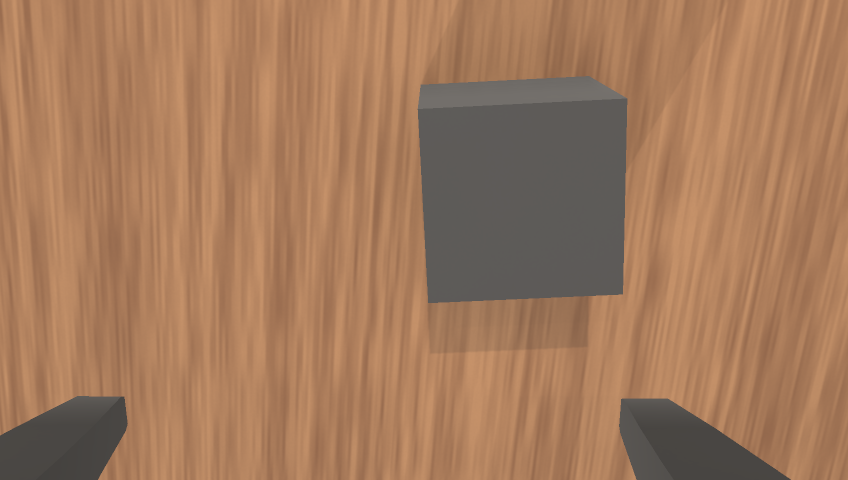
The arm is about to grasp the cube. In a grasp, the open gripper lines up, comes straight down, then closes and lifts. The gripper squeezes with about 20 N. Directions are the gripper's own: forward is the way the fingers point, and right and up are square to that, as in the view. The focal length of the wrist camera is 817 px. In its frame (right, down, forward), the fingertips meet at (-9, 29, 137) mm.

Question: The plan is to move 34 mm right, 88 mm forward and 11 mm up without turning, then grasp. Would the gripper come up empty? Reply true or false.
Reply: true

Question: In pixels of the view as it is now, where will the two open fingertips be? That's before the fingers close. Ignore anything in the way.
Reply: (367, 208) and (679, 209)

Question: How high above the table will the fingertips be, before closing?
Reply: 59 mm

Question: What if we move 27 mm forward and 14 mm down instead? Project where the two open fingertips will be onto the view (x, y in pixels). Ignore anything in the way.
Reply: (180, 406) and (586, 407)
